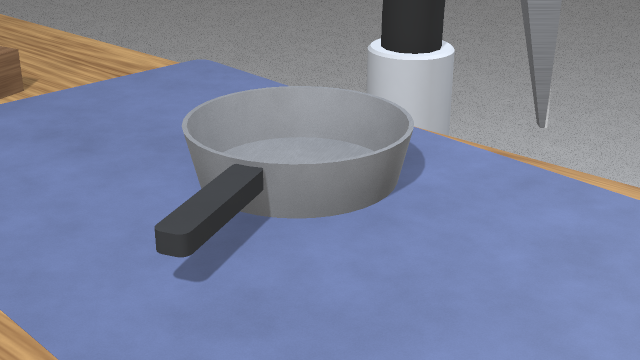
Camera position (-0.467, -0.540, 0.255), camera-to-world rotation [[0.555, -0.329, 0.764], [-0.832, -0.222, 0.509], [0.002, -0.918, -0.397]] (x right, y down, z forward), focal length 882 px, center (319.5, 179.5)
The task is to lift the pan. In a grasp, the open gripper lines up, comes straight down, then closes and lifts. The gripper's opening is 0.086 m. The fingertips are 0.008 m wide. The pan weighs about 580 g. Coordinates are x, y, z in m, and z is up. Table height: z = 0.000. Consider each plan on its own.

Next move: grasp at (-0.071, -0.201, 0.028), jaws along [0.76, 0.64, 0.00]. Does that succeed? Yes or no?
No

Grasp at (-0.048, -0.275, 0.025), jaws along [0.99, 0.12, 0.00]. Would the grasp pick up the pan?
No
